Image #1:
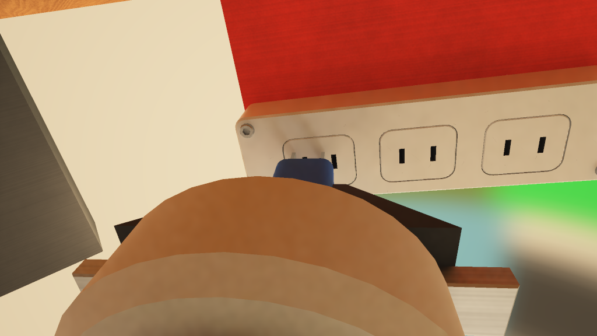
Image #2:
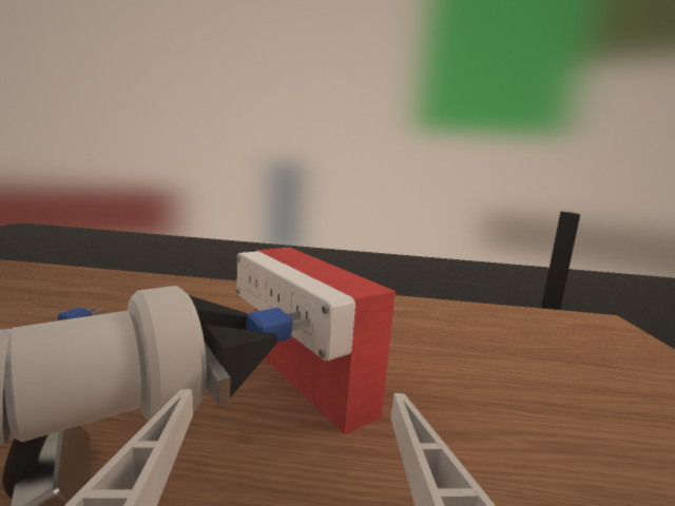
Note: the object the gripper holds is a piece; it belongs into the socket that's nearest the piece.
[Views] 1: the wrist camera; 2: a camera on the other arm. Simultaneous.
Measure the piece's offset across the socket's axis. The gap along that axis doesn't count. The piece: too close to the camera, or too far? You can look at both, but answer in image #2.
Too close
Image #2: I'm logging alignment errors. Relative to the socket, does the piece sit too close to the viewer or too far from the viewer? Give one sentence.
It sits too close to the viewer.
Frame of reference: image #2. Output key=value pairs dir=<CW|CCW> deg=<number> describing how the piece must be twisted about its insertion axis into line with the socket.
dir=CCW deg=4
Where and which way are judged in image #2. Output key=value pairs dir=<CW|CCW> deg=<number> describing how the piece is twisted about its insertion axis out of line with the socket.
dir=CW deg=4
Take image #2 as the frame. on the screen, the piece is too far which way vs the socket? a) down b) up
a
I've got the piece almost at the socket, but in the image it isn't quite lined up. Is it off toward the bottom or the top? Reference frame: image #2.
bottom
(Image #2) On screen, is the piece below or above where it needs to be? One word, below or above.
below
